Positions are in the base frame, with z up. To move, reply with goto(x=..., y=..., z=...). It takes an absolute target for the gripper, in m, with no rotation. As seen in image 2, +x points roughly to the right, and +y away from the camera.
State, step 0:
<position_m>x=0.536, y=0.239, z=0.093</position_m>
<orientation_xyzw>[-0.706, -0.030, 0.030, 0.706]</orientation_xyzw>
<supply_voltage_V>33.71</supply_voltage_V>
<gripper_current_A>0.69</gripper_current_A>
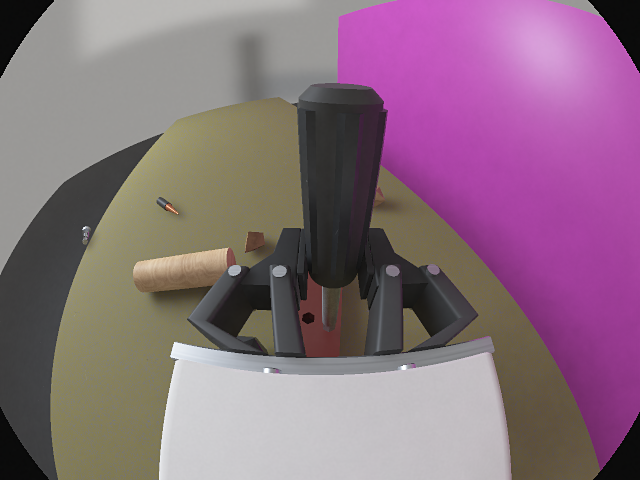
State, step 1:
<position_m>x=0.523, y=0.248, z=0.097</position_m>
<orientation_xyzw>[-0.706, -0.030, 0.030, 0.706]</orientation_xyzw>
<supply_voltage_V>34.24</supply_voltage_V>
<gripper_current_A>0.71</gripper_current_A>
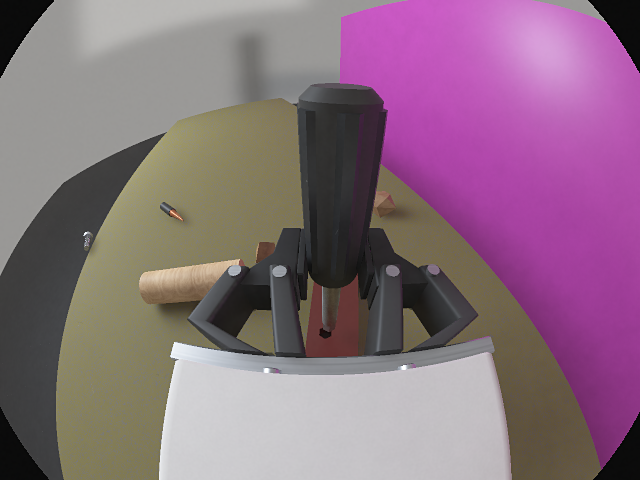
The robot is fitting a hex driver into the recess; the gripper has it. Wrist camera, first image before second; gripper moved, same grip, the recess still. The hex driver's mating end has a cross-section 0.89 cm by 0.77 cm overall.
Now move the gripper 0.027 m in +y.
goto(x=0.523, y=0.275, z=0.097)
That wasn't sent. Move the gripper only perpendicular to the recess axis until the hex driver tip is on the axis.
goto(x=0.521, y=0.248, z=0.097)
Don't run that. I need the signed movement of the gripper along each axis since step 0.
x=-0.013, y=0.009, z=0.004
